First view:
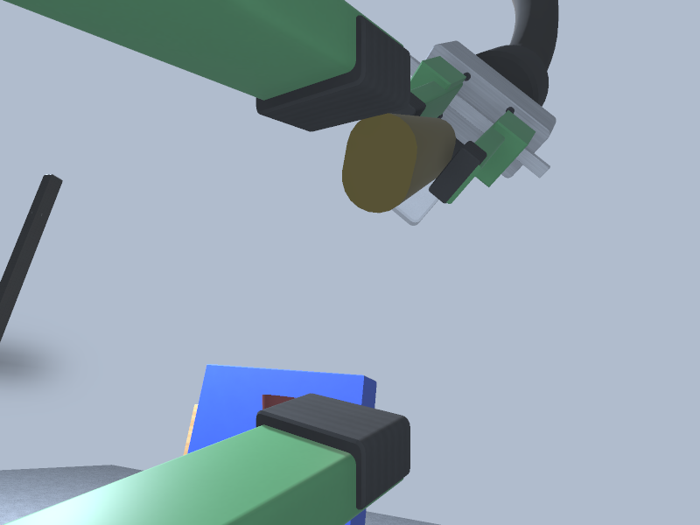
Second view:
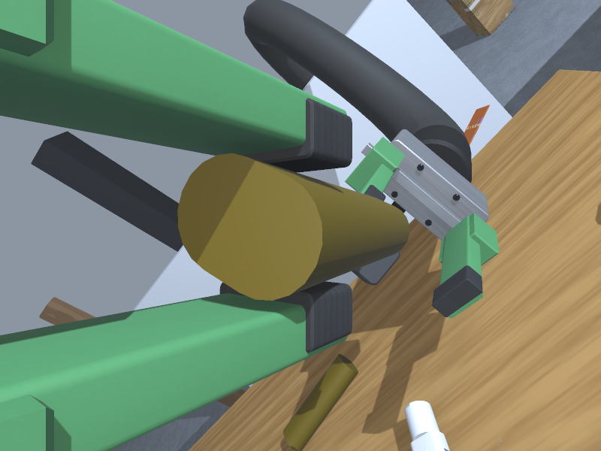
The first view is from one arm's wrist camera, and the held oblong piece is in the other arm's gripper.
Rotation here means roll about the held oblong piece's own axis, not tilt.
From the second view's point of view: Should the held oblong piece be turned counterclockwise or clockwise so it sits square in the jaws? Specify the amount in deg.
25 degrees counterclockwise
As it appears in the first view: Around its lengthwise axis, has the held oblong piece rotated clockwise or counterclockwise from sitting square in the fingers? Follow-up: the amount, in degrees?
25 degrees counterclockwise
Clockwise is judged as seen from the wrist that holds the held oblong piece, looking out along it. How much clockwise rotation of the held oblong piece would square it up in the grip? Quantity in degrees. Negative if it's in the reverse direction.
-25
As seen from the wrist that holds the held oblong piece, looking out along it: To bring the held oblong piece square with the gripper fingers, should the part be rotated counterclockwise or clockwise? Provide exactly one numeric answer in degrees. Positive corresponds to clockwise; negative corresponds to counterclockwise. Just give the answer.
-25
